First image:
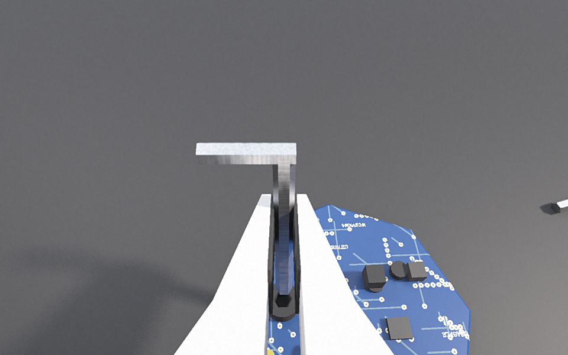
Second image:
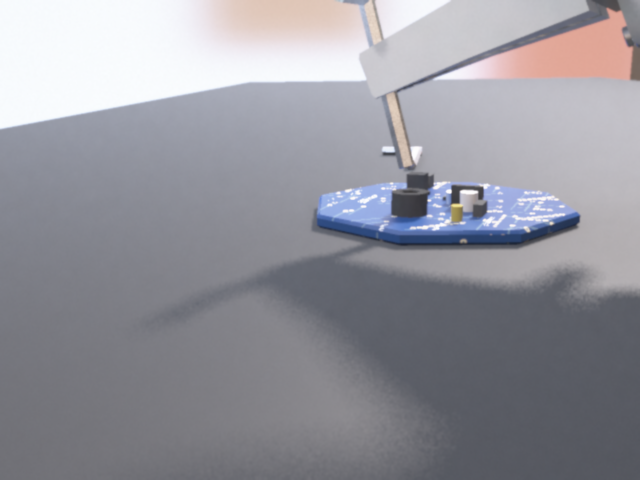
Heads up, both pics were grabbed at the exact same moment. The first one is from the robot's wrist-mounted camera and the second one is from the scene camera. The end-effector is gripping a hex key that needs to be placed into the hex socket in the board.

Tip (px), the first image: (283,288)
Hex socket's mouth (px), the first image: (282,299)
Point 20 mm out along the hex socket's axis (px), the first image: (282,278)
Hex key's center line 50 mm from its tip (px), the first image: (284,155)
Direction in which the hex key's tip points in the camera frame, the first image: [0.00, 0.76, 0.64]
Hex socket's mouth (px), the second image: (409,191)
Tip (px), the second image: (407,167)
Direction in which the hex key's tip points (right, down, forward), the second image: [0.25, 0.96, 0.13]
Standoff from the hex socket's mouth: 7.2 mm
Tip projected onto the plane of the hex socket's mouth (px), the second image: (406,190)
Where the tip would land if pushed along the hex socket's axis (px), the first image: (283,295)

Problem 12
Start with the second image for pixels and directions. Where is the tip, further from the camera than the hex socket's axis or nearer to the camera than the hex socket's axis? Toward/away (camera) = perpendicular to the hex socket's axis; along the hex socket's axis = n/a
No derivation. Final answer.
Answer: Further

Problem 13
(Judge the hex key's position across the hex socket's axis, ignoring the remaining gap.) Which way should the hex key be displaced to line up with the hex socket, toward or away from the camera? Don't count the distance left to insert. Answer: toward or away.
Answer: toward

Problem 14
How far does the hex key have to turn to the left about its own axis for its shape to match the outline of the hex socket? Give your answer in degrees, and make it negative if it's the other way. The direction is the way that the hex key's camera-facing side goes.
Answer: -2

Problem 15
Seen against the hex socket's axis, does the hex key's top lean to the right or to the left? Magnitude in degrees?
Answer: Left, 15°

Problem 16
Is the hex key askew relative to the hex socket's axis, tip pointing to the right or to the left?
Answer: Right

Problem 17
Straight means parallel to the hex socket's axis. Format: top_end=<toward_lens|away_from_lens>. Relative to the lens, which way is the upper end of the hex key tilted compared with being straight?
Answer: top_end=away_from_lens
